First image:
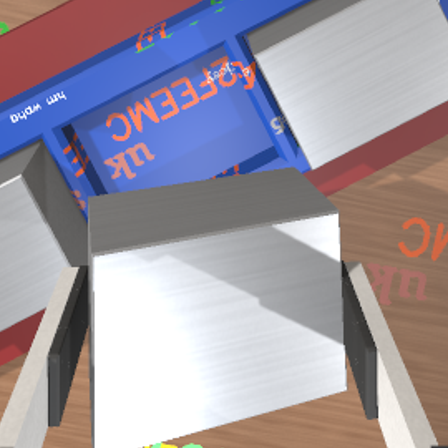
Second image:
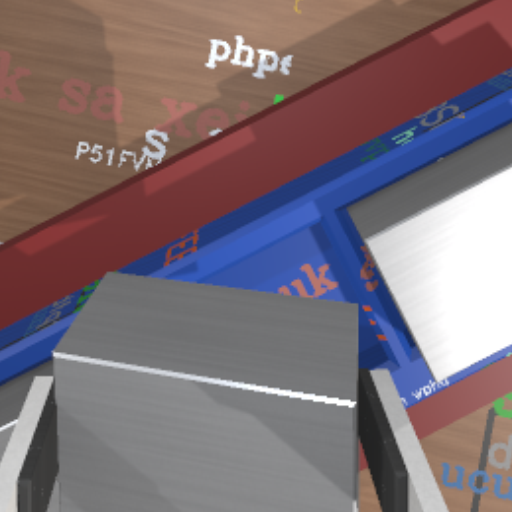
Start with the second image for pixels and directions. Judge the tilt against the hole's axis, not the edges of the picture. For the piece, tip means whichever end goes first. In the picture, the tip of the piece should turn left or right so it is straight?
left
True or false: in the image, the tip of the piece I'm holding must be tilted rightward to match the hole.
False
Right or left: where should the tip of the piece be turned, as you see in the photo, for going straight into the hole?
left
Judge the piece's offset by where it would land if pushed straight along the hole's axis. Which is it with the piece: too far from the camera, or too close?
Too close to the camera, 14.6 mm.
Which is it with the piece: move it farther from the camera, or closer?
Move it farther from the camera, 14.6 mm.
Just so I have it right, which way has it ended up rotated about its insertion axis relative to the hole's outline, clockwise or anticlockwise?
Clockwise
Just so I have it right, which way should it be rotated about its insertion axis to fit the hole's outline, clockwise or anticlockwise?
Anticlockwise
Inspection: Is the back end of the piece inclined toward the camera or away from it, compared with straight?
The back end is inclined 6° away from the camera.
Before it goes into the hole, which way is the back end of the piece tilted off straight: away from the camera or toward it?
The back end is tilted 6° away from the camera.
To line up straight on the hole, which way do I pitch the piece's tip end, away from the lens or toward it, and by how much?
Away from the lens, 6°
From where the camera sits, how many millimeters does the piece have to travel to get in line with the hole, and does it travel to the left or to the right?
8.2 mm, to the right
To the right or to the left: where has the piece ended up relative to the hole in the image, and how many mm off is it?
To the left, 8.2 mm
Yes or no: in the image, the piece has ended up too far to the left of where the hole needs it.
Yes
